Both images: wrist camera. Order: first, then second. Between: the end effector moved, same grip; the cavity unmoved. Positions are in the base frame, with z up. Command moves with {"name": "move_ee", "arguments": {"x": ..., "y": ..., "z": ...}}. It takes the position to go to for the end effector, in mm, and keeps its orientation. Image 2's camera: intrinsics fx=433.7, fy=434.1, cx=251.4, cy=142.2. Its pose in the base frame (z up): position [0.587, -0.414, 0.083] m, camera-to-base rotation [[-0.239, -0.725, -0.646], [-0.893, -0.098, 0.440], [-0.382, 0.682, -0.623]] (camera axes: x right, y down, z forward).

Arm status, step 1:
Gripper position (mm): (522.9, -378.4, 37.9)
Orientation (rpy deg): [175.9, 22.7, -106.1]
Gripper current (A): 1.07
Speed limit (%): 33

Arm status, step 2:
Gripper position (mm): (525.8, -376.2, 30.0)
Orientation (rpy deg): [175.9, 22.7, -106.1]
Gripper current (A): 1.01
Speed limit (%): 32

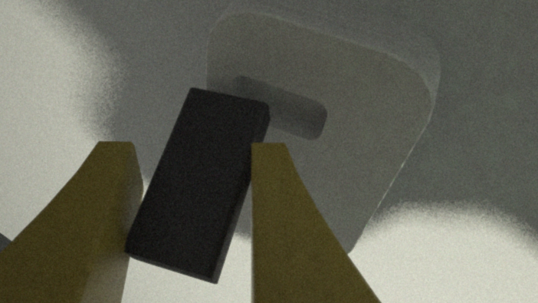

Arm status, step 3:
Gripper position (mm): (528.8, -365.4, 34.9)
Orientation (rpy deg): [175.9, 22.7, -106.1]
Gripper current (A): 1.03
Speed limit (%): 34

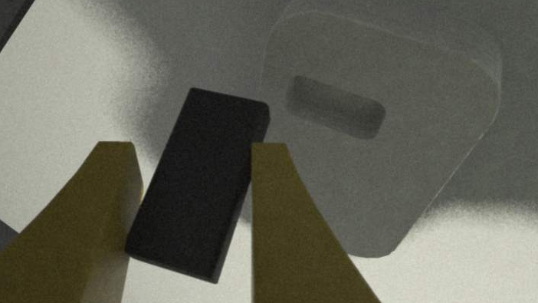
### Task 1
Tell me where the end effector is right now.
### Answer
(528.8, -365.4, 34.9)

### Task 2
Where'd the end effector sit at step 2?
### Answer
(525.8, -376.2, 30.0)
